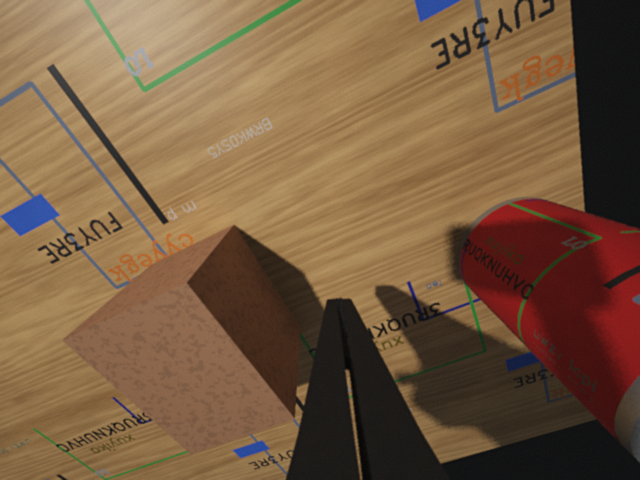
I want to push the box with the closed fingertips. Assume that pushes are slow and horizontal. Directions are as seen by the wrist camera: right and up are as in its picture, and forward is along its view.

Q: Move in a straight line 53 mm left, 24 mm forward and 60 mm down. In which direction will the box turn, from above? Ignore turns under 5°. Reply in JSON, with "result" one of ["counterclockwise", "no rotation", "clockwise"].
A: {"result": "clockwise"}

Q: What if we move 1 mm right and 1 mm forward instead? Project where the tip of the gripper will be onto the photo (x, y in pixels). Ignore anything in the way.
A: (340, 302)

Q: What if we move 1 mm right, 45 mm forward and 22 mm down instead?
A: (334, 320)

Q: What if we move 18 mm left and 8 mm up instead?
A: (300, 286)

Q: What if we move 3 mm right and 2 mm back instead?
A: (345, 304)
